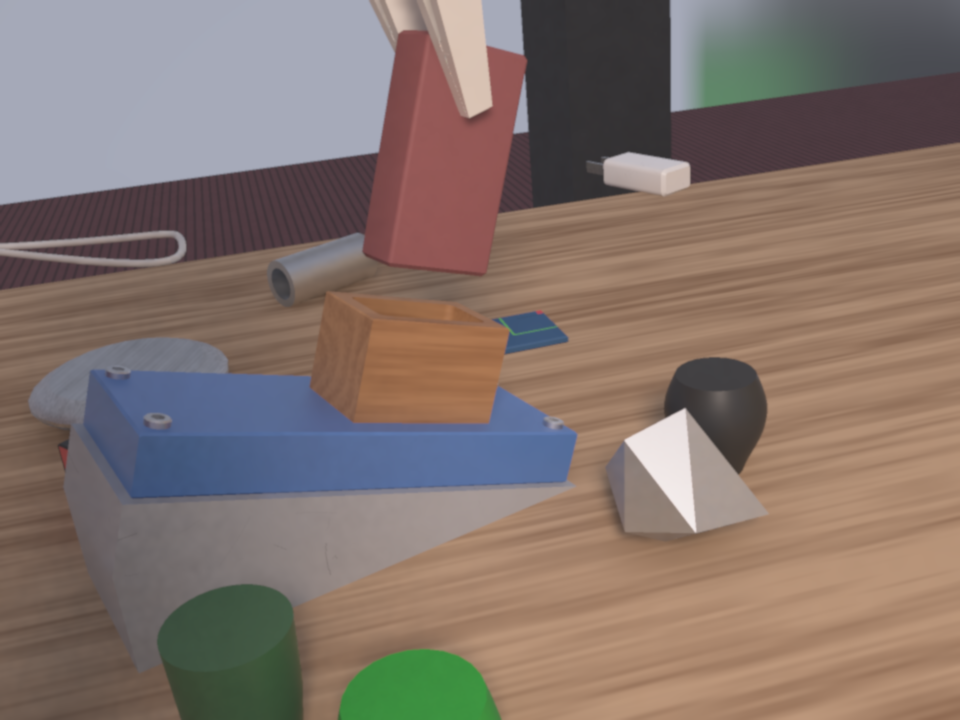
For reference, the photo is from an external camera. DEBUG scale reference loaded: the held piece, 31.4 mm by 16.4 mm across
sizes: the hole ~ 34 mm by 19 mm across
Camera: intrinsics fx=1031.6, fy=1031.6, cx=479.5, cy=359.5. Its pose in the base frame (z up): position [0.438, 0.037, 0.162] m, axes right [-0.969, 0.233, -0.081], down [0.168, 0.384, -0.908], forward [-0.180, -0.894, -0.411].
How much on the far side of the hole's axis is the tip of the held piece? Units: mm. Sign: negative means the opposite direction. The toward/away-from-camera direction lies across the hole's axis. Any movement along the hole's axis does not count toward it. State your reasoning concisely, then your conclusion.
Tip at [424, 266], hole at [418, 309]
Gap along the axis ≈ 12.2 mm
Pushed straight in, it lands at [415, 309]
Its miss has a component of 0.4 px nearer to the camera
Scale that way ≈ 0.71 px/mm
Offset = 0.4 / 0.71 = 0.6 mm
Answer: -0.6

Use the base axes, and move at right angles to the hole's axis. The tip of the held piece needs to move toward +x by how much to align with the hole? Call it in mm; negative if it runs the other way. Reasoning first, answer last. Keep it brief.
Move to the right ≈ 0.9 mm, along [-0.93, 0.24, -0.29]
Move further from the camera ≈ 0.5 mm, along [-0.20, -0.96, -0.18]
x: 0.9 × -0.93 + 0.5 × -0.2 = -0.9 mm
Answer: -0.9

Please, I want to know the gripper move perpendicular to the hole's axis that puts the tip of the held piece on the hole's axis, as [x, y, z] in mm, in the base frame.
[-0.9, -0.3, -0.3]

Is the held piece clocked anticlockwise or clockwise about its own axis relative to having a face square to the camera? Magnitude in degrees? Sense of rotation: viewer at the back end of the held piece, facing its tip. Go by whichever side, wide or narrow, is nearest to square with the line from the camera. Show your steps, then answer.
Across its tip, its midline runs from [377, 261] to [467, 271]
Square to the camera, that would run from [371, 256] to [476, 276]
So it's rolled about 32° anticlockwise
Answer: Anticlockwise, 32°

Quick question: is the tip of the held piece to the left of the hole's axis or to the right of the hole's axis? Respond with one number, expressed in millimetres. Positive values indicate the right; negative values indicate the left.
-0.9

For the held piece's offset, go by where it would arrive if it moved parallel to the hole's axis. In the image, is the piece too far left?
Yes

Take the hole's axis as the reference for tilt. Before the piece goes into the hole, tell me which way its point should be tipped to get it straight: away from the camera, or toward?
Away

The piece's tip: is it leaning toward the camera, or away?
toward
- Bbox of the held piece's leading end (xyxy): [365, 256, 481, 276]
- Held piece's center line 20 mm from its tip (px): [437, 193]
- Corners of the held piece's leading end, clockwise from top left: [365, 256], [454, 266], [481, 276], [390, 266]
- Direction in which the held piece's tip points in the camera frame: [-0.19, 0.96, 0.20]
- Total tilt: 2°
